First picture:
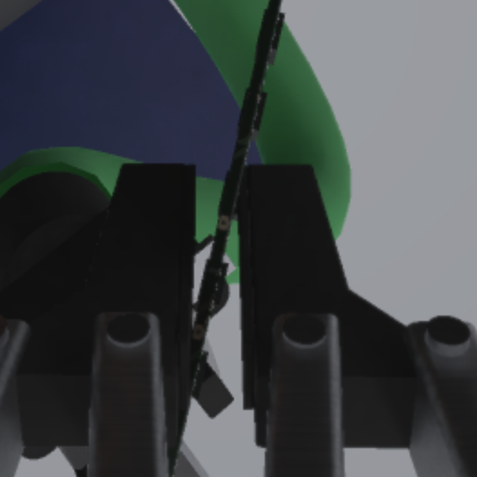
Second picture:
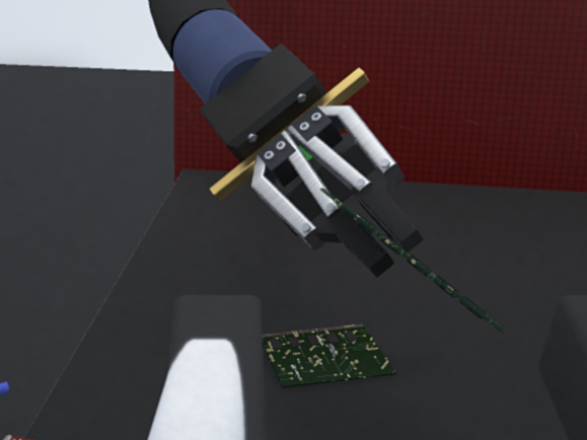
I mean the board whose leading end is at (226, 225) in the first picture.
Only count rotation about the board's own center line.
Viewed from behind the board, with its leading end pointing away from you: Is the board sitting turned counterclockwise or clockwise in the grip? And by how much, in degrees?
Clockwise, 13 deg

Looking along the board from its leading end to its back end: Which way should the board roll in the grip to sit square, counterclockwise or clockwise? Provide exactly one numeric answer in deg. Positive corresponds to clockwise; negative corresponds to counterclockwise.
13

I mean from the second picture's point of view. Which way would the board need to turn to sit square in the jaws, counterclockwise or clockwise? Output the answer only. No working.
Clockwise
